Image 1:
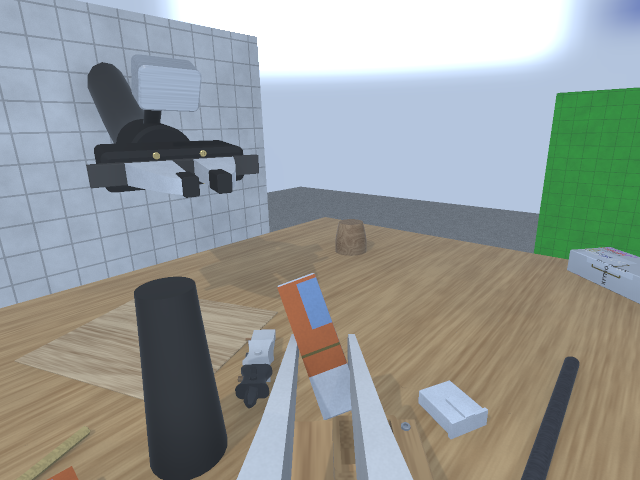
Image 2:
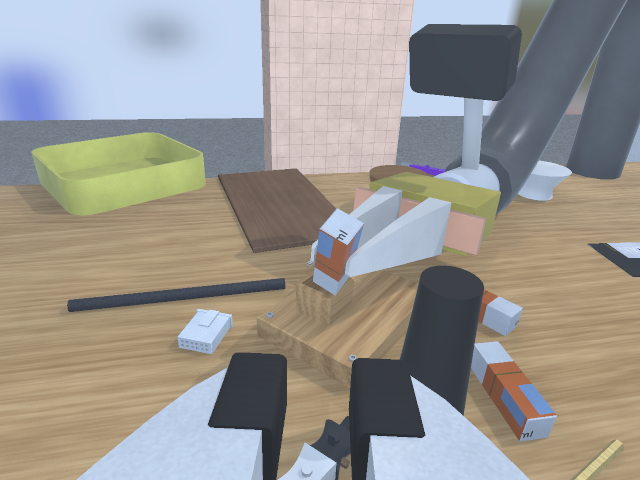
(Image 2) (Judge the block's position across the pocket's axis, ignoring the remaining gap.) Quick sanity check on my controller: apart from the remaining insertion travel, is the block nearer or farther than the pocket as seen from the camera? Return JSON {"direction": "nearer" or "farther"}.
{"direction": "nearer"}
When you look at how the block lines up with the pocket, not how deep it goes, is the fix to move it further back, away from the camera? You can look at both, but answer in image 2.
Yes
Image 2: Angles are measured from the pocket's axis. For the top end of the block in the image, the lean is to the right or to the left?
right
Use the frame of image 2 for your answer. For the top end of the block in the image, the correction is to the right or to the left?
left
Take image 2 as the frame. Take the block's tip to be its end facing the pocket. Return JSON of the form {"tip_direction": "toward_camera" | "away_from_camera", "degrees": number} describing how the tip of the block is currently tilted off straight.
{"tip_direction": "away_from_camera", "degrees": 29}
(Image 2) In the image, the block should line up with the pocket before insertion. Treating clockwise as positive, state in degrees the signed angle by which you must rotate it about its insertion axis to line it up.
+4°
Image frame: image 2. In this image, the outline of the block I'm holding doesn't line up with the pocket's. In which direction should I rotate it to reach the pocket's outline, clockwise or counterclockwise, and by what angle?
Clockwise, 4°.
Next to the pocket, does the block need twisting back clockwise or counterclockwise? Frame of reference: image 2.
clockwise
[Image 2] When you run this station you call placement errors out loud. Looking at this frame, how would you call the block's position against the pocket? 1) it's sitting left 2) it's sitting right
2
